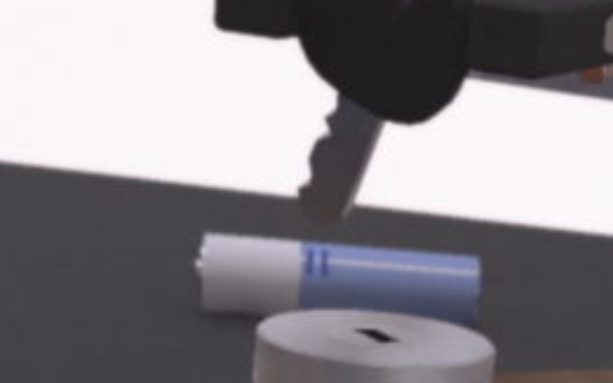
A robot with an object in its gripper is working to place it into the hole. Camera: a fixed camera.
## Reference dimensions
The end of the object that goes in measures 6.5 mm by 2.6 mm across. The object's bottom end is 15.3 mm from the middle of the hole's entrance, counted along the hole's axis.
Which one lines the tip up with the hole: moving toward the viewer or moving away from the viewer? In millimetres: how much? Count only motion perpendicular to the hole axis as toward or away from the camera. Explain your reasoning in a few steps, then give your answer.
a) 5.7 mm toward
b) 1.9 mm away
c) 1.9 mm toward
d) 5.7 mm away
Tip at x=316, y=216, hole at x=377, y=336
Gap along the axis ≈ 15.3 mm
Pushed straight in, it lands at x=308, y=340
Its miss has a component of 10.2 px toward the viewer
Scale that way ≈ 1.8 px/mm
Offset = 10.2 / 1.8 = 5.7 mm
Answer: d
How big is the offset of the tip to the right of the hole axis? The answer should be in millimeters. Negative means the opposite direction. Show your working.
Tip at x=316, y=216, hole at x=377, y=336
Gap along the axis ≈ 15.3 mm
Pushed straight in, it lands at x=308, y=340
Its miss has a component of 68.6 px to the left
Scale that way ≈ 8.31 px/mm
Offset = 68.6 / 8.31 = 8.3 mm
Answer: -8.3
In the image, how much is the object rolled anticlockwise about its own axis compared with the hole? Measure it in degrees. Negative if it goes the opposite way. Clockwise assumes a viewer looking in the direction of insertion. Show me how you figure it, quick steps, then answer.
Across its tip, its midline runs from x=310, y=212 to x=323, y=221
Matched to the hole, that would run from x=313, y=211 to x=320, y=222
So it's rolled about 37° anticlockwise
Answer: 37
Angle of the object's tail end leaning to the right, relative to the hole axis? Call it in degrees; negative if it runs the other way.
13
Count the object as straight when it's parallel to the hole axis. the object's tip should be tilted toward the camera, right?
yes
